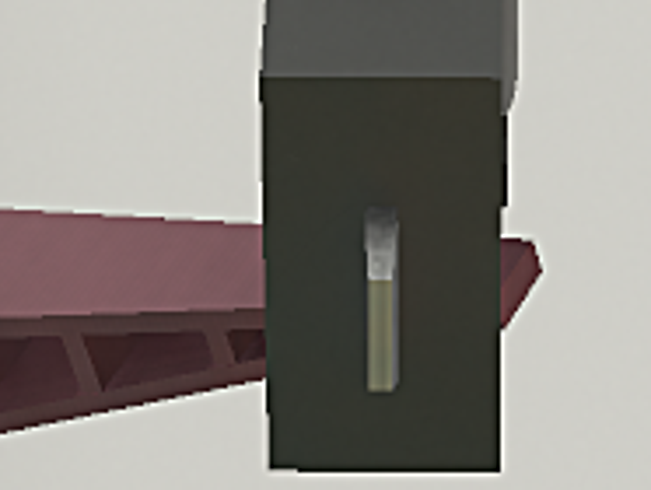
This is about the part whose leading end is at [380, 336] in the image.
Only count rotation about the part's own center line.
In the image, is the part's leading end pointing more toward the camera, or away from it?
Toward
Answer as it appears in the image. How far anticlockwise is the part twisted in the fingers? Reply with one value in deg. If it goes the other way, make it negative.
-16
